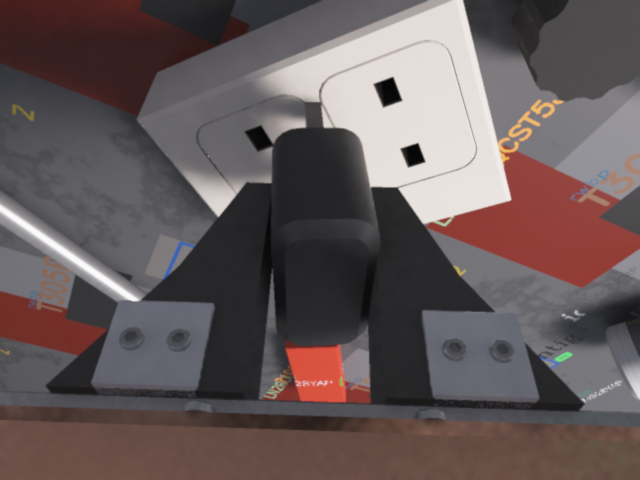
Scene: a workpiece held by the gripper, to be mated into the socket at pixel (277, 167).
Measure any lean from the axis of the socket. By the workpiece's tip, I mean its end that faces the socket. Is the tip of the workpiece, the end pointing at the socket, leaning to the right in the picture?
No

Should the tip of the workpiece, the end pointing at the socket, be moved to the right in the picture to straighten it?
Yes

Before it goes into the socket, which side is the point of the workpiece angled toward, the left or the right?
It's angled toward the left.

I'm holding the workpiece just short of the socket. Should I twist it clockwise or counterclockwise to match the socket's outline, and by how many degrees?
Counterclockwise, 25.5 degrees.

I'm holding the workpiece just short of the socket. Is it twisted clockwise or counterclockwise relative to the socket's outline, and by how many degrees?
Clockwise, 25.5 degrees.

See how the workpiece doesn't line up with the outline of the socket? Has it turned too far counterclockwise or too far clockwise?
clockwise

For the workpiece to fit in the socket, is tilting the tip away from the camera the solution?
No

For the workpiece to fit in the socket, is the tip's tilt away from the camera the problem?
Yes

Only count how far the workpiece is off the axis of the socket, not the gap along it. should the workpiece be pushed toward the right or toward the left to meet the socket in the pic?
toward the left

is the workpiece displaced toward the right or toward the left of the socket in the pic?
toward the right

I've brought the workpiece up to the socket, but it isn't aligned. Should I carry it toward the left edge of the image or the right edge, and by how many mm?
The left edge, 9.2 mm

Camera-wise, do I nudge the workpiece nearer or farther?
farther
